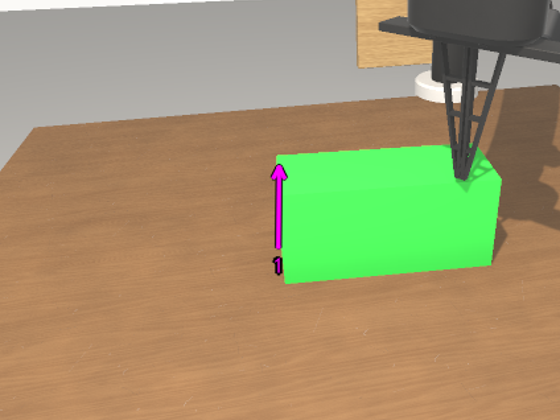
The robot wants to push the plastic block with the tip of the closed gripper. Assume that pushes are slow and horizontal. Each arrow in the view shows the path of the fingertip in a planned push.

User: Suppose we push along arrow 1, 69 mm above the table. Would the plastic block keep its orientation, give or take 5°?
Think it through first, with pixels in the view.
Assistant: The push goes from [278, 247] to [279, 167].
In the view, it goes mostly up.
The center of mass is at [384, 210]. Projected to the push's height, it's at [384, 177].
The push's line passes left of the center of mass.
Pushing up, left of the center of mass, turns it clockwise.
Answer: No
